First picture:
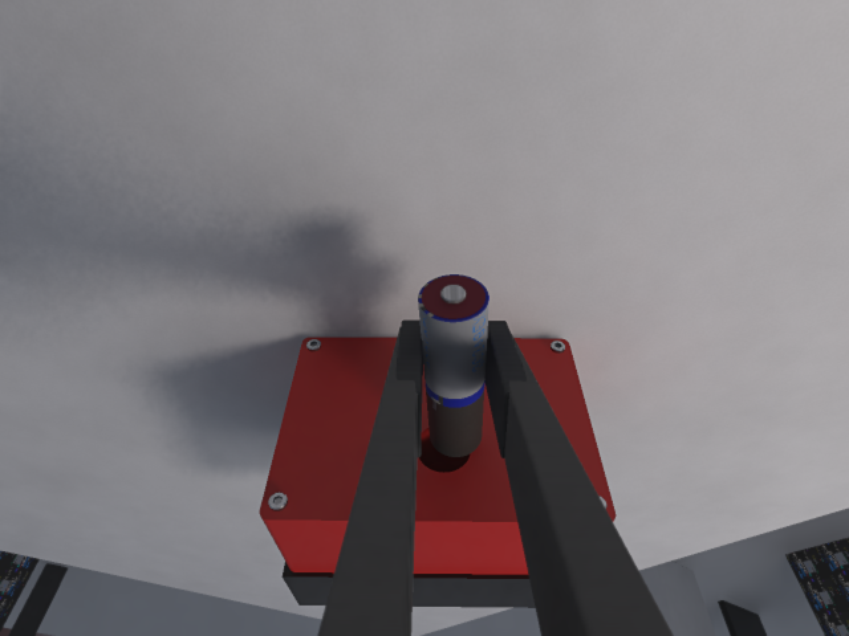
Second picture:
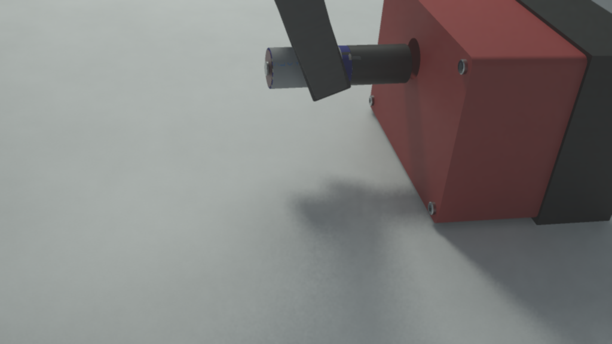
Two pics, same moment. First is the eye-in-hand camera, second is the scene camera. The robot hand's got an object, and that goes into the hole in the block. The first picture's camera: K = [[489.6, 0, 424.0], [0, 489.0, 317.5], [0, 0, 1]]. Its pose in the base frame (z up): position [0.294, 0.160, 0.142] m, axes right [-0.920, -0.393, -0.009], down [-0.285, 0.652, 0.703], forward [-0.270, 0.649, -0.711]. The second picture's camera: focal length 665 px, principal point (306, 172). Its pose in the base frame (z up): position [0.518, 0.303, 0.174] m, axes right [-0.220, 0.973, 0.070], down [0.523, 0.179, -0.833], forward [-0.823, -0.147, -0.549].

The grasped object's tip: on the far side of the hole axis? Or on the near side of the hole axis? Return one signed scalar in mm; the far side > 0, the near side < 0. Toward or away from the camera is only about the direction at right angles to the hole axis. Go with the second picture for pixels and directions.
5.6
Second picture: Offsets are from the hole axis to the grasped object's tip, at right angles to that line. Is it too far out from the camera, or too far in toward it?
Too far out from the camera, 5.6 mm.
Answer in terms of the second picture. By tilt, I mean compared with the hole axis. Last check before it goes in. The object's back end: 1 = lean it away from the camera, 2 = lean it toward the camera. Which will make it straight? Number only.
1
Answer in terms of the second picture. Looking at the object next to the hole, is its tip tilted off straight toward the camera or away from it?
Its tip is tilted off away from the camera.
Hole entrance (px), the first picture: (443, 447)
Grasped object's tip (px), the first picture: (455, 434)
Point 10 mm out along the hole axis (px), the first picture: (444, 431)
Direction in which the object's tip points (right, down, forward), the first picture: [0.05, 0.71, 0.70]
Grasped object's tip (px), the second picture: (405, 63)
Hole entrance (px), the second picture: (412, 58)
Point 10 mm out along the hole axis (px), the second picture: (392, 59)
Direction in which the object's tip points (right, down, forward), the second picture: [0.97, -0.07, 0.23]
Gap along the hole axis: 1.7 mm
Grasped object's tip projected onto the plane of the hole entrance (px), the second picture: (408, 63)
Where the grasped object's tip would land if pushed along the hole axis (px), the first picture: (455, 436)
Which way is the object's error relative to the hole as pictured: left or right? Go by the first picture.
Right
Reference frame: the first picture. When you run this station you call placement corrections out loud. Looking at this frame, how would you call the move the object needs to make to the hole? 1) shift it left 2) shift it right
1
